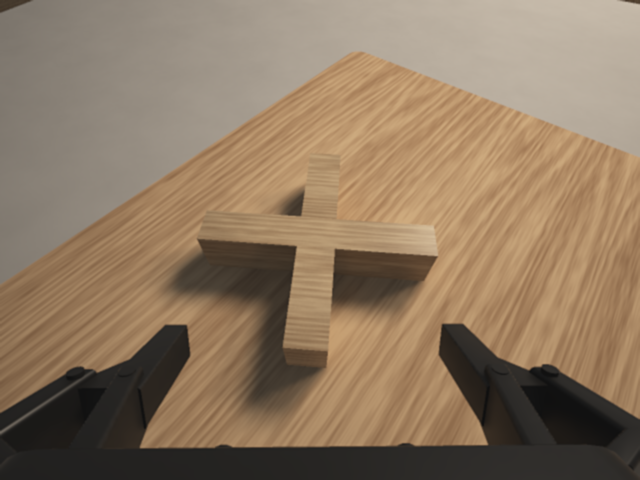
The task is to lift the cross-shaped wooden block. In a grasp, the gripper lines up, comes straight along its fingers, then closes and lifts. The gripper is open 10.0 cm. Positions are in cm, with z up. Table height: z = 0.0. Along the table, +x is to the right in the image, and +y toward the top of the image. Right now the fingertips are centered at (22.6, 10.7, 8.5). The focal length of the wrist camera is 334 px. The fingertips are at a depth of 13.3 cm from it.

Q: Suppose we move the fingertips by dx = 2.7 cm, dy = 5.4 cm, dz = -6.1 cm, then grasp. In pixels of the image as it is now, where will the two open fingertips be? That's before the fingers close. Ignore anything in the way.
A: (280, 287) and (435, 287)

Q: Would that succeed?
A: Yes

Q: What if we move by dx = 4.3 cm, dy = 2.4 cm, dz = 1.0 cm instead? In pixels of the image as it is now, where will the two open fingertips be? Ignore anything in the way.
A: (299, 276) and (538, 276)

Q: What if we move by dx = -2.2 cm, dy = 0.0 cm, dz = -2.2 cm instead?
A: (156, 356) and (377, 355)

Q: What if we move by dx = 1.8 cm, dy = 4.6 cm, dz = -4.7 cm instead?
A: (261, 289) and (429, 289)

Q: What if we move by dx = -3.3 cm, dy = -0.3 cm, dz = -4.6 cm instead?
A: (151, 376) and (349, 375)

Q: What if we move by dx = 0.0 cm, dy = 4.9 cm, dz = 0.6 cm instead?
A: (208, 233) and (422, 233)

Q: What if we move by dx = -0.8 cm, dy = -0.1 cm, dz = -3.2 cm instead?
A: (191, 364) and (402, 363)

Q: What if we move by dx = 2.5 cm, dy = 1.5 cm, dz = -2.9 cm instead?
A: (264, 330) and (465, 330)

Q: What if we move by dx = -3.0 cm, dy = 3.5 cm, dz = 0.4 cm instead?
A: (136, 260) and (359, 260)
